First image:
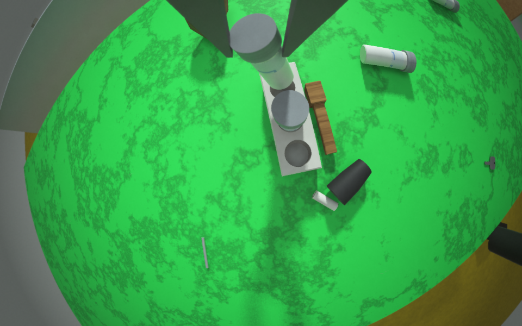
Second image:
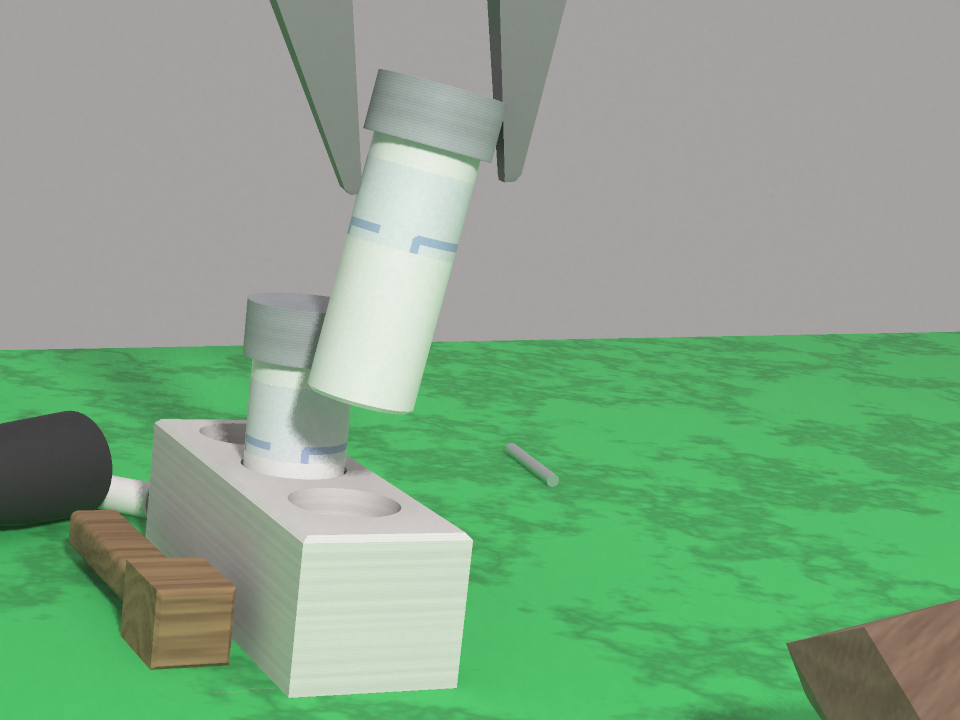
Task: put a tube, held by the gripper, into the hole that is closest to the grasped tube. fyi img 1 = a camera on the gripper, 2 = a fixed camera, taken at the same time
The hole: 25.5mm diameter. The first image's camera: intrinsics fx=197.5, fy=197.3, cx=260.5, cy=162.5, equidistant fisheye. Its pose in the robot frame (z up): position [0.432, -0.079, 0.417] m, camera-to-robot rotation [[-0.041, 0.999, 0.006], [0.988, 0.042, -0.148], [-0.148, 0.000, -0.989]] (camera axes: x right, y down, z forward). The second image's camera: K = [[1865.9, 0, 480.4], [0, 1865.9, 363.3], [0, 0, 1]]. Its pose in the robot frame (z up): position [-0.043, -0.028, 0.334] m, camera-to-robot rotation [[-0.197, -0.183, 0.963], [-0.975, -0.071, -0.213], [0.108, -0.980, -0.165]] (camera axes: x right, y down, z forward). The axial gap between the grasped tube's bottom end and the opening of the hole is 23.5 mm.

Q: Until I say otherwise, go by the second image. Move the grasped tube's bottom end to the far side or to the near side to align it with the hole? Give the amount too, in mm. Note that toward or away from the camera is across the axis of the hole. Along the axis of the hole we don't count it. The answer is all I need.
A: 0.4 mm to the far side
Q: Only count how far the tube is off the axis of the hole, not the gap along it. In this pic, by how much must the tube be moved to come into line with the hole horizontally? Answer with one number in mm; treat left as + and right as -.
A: +1.1 mm
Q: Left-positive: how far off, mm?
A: -1.1 mm
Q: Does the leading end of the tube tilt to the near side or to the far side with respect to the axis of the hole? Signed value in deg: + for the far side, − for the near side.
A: -3
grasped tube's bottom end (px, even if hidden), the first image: (280, 77)
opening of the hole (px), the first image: (282, 87)
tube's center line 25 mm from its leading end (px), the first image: (272, 65)
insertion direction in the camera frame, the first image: [0.15, 0.00, 0.99]
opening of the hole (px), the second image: (344, 502)
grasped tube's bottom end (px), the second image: (359, 400)
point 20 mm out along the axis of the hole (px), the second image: (353, 414)
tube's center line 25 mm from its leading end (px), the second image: (388, 291)
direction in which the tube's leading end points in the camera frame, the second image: [-0.26, 0.96, 0.10]
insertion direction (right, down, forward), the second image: [-0.11, 0.98, 0.16]
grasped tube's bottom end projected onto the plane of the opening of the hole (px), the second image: (349, 503)
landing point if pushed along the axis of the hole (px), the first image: (281, 87)
